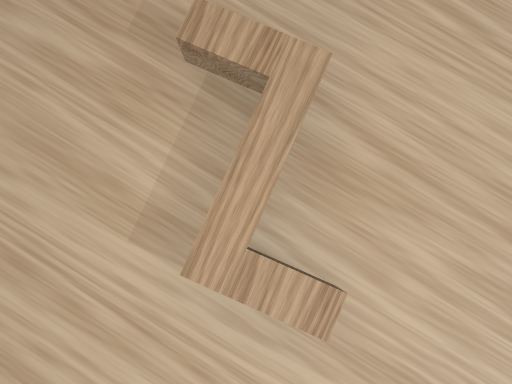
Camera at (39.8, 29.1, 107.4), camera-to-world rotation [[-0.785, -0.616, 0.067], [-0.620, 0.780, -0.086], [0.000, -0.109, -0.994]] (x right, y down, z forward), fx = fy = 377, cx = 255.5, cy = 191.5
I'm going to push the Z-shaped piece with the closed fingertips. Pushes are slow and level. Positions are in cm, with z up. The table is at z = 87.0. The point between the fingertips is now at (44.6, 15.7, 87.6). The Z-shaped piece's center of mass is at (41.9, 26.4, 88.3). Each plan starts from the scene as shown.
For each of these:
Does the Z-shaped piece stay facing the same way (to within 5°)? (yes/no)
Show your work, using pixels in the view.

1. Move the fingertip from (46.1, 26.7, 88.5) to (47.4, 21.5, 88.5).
Center of mass: (258, 165)
Path: (189, 121) to (233, 29)
Looking along the push, its line passes 4.2 cm left of the center of mass.
Pushing on the left turns it clockwise.
Answer: no

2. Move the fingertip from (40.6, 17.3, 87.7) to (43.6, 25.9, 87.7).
Center of mass: (258, 165)
Path: (379, 53) to (237, 140)
Looking along the push, its line passes 1.8 cm right of the center of mass.
Pushing on the right turns it counterclockwise.
Answer: no

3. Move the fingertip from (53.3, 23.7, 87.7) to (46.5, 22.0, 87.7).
Center of mass: (258, 165)
Path: (126, 5) to (241, 54)
Looking along the push, its line passes 5.4 cm left of the center of mass.
Pushing on the left turns it clockwise.
Answer: no

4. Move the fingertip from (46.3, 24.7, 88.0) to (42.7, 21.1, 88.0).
Center of mass: (258, 165)
Path: (211, 91) to (306, 80)
Looking along the push, its line passes 4.3 cm left of the center of mass.
Pushing on the left turns it clockwise.
Answer: no

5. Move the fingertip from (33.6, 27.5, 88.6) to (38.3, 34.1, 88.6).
Center of mass: (258, 165)
Path: (376, 285) to (217, 333)
Looking along the push, its line passes 7.4 cm left of the center of mass.
Pushing on the left turns it clockwise.
Answer: no

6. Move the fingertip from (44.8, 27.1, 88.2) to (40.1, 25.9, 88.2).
Center of mass: (258, 165)
Path: (204, 143) to (290, 180)
The line of the push goes through the center of mass.
That leaves almost no lever to turn it.
Answer: yes
